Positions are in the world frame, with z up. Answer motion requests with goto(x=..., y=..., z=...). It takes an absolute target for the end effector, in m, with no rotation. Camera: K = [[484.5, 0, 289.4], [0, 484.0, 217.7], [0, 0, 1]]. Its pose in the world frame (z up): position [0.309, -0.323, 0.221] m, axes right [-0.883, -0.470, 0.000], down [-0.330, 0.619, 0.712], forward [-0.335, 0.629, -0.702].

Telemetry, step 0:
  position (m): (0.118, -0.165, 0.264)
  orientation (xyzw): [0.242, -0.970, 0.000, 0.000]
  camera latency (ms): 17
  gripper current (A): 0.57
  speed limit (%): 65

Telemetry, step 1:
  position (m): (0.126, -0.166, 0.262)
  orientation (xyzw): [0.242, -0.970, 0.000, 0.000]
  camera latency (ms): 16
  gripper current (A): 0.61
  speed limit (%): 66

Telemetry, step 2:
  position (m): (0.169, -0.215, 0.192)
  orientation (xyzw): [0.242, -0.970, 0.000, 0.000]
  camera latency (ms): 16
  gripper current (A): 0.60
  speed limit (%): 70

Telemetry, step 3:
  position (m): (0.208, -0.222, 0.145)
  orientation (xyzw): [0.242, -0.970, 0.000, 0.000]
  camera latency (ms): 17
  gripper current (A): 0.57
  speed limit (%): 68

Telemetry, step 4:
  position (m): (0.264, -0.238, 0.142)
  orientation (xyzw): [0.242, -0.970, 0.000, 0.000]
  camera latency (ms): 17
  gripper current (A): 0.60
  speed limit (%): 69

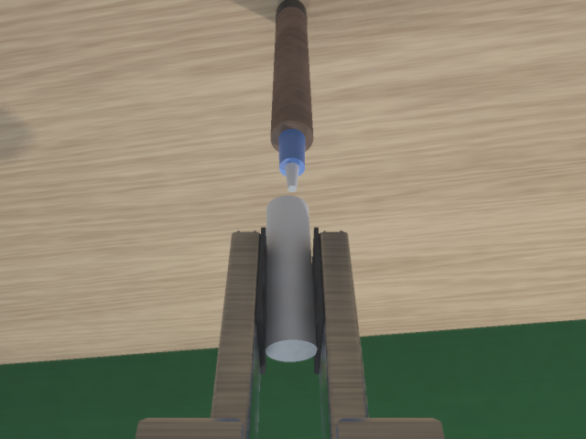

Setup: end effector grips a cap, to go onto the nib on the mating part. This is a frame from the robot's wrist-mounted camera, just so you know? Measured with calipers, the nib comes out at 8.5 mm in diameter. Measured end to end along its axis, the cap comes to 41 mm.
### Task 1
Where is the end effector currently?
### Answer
(0.264, -0.238, 0.142)
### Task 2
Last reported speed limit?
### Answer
69%
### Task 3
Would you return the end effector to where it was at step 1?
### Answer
goto(x=0.126, y=-0.166, z=0.262)
